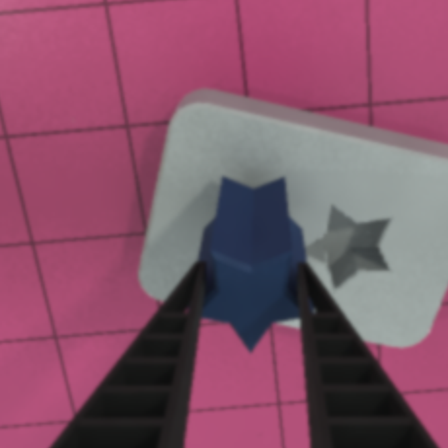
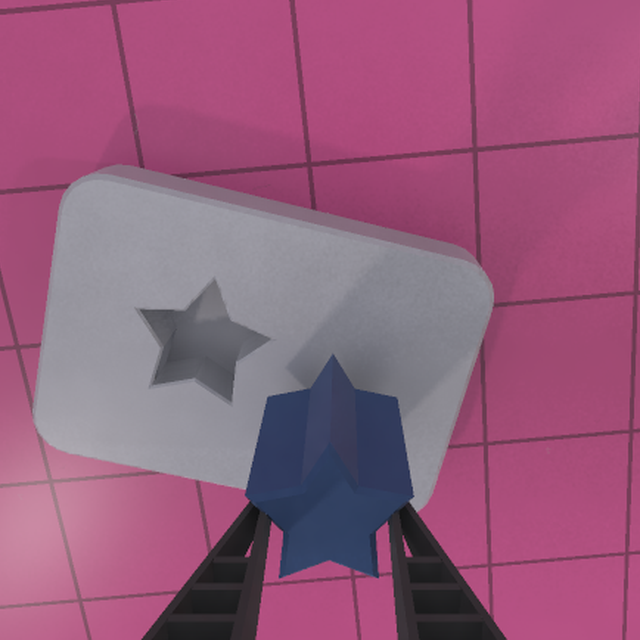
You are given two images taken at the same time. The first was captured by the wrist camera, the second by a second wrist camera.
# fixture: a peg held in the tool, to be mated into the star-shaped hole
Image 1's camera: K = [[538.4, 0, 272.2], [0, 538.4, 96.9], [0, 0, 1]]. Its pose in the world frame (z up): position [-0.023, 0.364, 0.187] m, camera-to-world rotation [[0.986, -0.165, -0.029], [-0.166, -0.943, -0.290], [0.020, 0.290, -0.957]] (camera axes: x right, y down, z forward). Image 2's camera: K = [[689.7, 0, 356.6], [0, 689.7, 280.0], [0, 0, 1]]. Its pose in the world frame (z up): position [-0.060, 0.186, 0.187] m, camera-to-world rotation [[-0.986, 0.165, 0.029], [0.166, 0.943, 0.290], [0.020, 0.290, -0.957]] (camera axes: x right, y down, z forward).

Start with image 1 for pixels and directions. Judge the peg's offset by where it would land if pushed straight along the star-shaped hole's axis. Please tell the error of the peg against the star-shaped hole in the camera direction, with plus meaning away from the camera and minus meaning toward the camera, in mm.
-22.9 mm
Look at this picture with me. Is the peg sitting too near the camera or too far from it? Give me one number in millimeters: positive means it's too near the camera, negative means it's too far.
+22.9 mm
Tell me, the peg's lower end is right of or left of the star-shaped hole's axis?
Left
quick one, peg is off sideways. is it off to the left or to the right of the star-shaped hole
to the left
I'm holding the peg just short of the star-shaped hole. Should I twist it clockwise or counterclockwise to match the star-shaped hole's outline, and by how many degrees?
Clockwise, 13 degrees.
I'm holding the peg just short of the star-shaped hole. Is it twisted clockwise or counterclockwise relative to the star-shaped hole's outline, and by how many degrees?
Counterclockwise, 13 degrees.
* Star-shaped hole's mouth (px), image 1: (349, 248)
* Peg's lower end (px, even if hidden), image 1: (253, 212)
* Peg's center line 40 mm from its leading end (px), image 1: (251, 283)
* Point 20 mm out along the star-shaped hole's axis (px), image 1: (358, 282)
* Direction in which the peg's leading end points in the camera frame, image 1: [-0.02, -0.29, 0.96]
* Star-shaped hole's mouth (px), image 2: (201, 344)
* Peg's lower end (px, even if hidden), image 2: (332, 413)
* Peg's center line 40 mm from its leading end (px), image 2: (329, 501)
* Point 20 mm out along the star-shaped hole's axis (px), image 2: (185, 376)
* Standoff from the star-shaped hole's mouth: 5.3 mm
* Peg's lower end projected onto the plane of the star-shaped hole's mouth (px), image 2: (332, 404)
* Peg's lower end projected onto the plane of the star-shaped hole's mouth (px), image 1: (253, 205)
